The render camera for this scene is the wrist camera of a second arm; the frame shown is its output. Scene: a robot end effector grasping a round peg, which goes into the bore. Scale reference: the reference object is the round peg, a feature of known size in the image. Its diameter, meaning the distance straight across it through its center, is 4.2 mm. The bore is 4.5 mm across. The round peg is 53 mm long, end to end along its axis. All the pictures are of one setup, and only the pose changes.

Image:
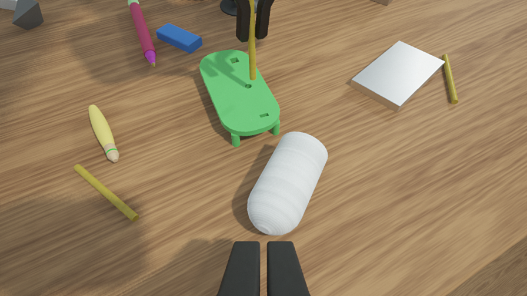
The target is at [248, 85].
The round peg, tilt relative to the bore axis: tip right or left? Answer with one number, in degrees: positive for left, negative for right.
0
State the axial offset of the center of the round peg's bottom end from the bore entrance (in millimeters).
10.1 mm

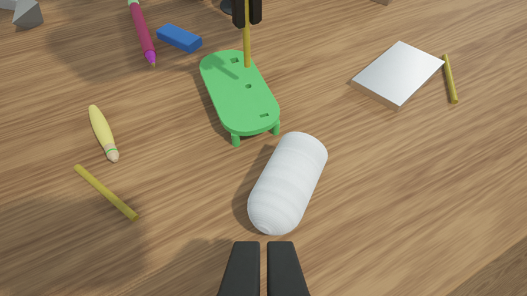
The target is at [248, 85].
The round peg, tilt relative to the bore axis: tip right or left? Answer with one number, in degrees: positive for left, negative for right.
0
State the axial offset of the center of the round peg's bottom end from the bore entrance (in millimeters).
16.2 mm

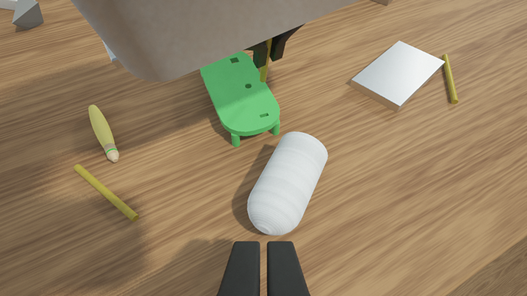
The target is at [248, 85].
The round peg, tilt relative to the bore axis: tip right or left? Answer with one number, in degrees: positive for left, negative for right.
2
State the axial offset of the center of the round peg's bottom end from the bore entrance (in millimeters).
8.9 mm

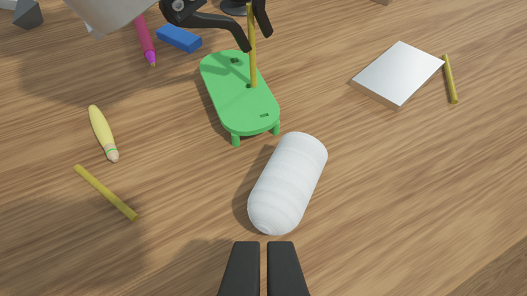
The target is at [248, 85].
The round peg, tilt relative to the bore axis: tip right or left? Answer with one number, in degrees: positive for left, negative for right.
-1
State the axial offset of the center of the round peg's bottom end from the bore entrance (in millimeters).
0.4 mm

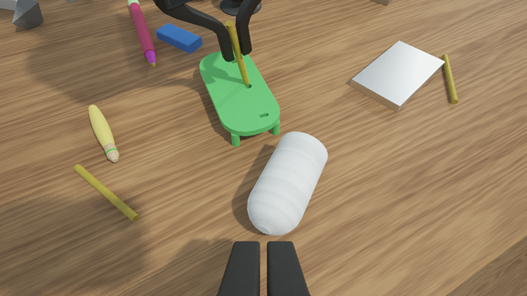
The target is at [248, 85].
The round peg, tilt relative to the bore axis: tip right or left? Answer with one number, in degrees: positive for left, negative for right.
-8
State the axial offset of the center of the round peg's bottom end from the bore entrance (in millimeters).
0.7 mm

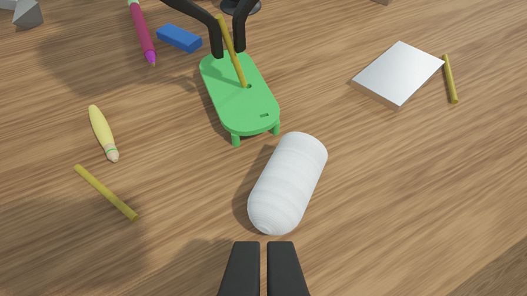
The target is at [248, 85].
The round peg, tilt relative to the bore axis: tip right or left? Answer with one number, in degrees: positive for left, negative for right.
-12
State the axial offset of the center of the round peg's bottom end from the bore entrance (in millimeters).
1.8 mm

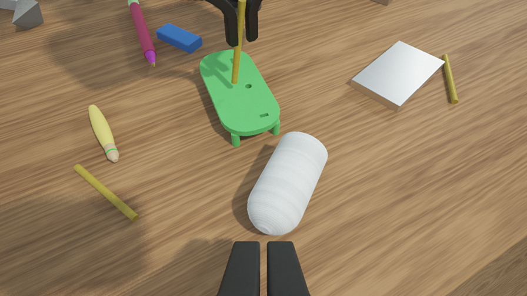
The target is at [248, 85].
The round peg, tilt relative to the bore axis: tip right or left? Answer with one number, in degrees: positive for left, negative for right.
8
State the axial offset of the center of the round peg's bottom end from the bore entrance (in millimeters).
6.6 mm
